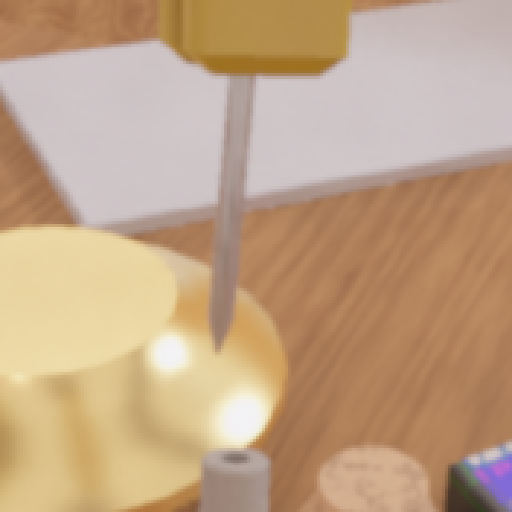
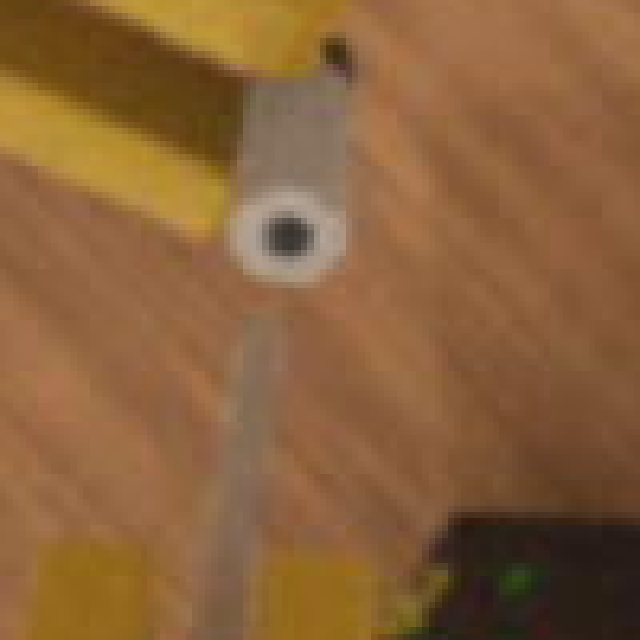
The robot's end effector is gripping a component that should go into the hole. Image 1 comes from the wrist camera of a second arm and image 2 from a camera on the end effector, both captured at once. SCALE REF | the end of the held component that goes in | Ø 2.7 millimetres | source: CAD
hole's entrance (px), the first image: (235, 457)
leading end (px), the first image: (217, 354)
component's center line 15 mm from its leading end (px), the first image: (230, 212)
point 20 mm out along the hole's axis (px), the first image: (241, 274)
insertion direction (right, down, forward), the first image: [-0.05, 0.96, 0.26]
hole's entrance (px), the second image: (287, 236)
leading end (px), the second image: (266, 302)
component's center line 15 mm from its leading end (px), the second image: (242, 460)
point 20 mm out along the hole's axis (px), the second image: (272, 419)
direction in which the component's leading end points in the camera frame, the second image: [0.03, -0.48, 0.88]
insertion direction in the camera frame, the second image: [0.00, -0.44, 0.90]
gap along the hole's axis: 11.8 mm
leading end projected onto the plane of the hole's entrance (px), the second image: (275, 199)
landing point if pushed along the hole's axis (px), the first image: (213, 462)
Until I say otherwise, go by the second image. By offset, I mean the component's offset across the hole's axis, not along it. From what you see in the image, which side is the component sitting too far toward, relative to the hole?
The left
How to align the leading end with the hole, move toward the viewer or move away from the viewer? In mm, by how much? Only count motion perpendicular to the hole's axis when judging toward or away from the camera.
2.6 mm away
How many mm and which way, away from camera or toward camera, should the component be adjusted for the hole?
2.6 mm away from the camera.
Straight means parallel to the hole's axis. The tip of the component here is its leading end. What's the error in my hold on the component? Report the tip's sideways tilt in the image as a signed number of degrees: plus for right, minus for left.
2°
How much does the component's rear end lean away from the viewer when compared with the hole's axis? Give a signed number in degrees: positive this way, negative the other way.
3
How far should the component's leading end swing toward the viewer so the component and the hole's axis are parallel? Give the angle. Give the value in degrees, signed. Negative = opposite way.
-3
